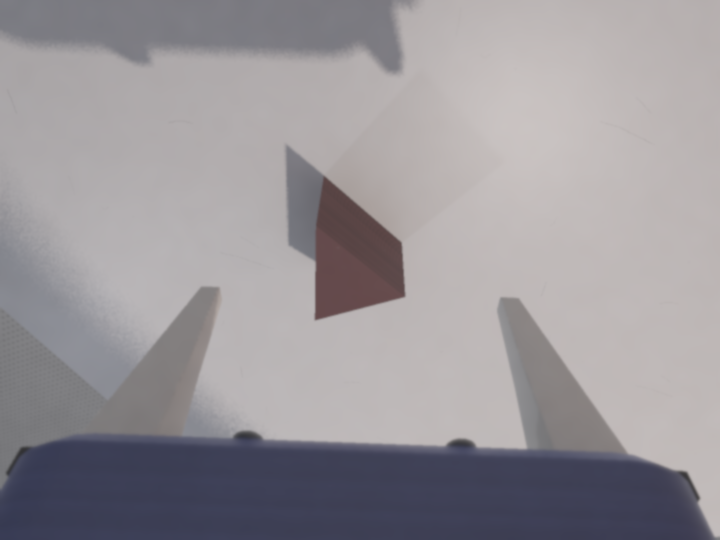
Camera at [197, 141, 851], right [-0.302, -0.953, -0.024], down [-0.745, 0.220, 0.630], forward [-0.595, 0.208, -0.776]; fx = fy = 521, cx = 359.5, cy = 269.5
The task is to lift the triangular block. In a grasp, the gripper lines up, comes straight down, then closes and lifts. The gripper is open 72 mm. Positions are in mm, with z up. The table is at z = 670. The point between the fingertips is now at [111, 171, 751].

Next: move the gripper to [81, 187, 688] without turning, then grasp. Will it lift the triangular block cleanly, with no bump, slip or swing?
Yes
